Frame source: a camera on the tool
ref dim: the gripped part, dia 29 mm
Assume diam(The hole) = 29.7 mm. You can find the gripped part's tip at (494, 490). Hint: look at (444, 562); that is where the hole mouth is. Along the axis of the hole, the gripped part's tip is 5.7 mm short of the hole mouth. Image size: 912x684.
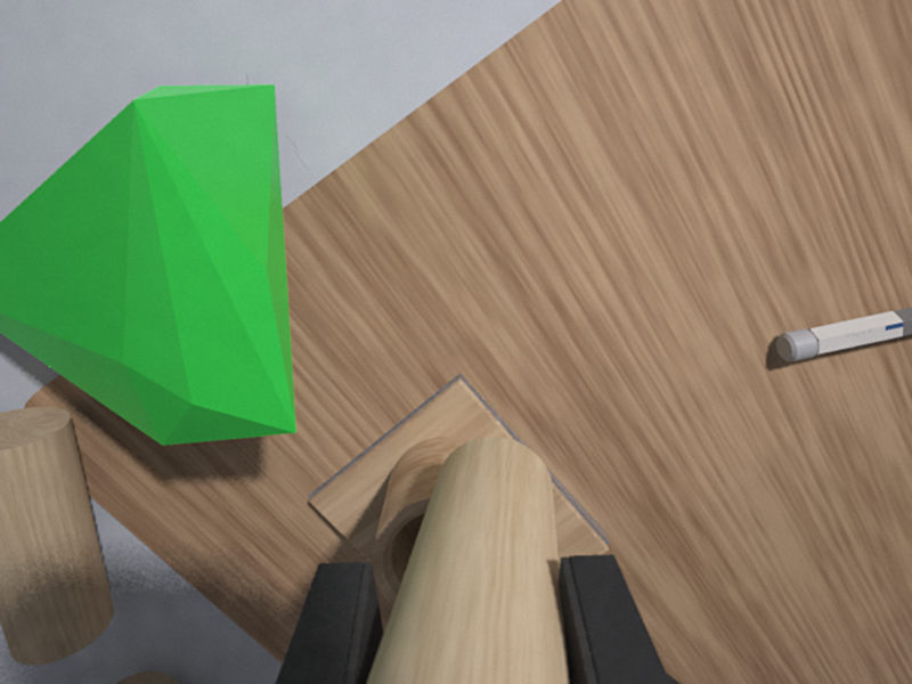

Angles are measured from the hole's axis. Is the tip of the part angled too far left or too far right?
Too far right
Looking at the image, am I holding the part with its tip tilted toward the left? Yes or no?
No
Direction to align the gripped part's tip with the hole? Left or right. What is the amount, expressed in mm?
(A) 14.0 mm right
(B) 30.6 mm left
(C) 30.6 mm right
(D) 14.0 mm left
D
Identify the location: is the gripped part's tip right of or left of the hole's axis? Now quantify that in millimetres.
right, 14.0 mm
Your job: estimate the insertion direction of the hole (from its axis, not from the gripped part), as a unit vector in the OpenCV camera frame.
[0.00, -0.24, 0.97]
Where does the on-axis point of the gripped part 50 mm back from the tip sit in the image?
(474, 650)
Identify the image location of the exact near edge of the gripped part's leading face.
(492, 436)
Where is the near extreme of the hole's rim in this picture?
(441, 514)
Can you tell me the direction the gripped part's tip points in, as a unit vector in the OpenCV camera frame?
[0.14, -0.24, 0.96]
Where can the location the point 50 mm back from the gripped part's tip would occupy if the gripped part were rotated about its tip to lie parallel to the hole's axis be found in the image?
(517, 650)
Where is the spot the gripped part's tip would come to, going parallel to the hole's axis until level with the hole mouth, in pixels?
(492, 478)
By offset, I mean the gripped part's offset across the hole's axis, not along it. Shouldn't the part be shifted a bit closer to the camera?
No
